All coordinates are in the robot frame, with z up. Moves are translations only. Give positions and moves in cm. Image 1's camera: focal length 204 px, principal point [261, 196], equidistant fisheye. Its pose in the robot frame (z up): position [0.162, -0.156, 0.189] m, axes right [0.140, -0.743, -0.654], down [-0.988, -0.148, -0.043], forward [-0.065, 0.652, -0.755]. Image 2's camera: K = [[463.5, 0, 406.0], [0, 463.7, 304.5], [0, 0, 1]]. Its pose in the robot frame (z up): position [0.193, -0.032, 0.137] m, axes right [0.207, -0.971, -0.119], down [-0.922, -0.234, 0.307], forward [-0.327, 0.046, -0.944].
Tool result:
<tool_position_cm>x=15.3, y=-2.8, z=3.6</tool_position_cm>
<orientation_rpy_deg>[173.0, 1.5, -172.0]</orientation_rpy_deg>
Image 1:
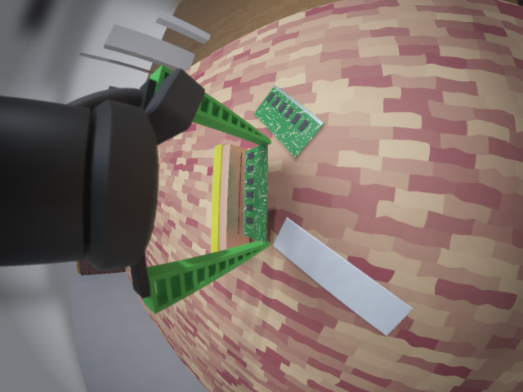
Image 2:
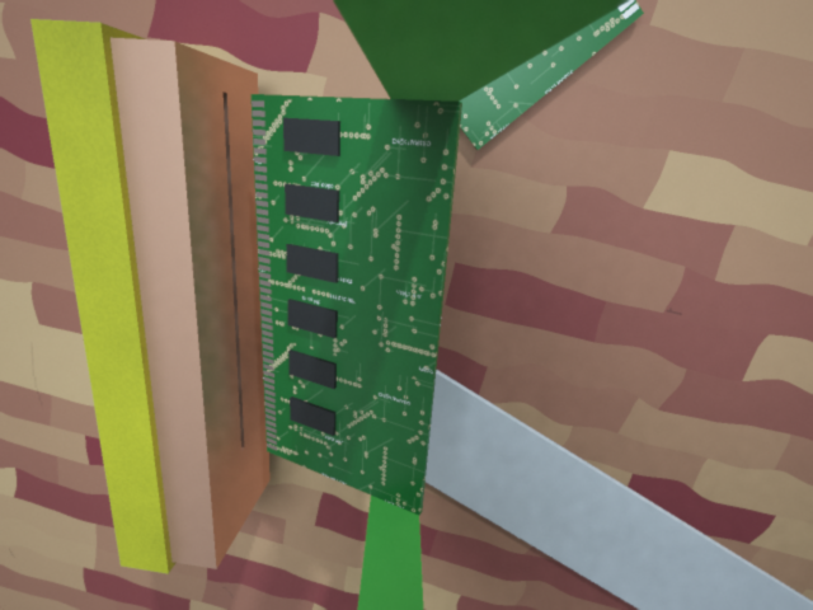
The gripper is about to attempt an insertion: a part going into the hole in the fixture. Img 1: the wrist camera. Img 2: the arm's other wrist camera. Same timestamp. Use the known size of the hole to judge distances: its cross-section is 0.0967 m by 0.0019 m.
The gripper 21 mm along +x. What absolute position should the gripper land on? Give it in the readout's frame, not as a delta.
x=17.4, y=-2.8, z=3.6
